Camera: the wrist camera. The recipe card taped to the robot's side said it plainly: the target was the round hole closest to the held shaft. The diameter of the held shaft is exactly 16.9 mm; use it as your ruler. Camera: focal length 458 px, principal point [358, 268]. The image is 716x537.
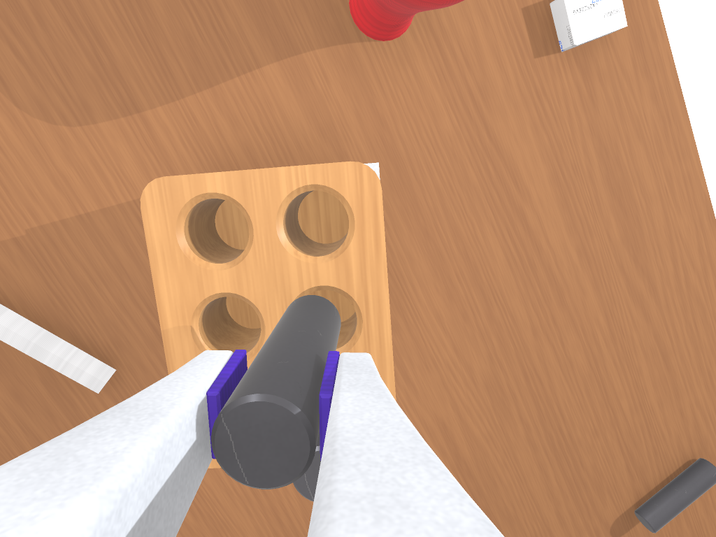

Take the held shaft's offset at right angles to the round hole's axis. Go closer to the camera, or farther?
Farther.
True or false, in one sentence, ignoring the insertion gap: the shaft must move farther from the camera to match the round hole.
True, it must move farther from the camera.
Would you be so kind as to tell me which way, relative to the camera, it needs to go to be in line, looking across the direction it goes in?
Away from the camera
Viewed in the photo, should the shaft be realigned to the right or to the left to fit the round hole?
Right
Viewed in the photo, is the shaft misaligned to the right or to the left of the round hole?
Left
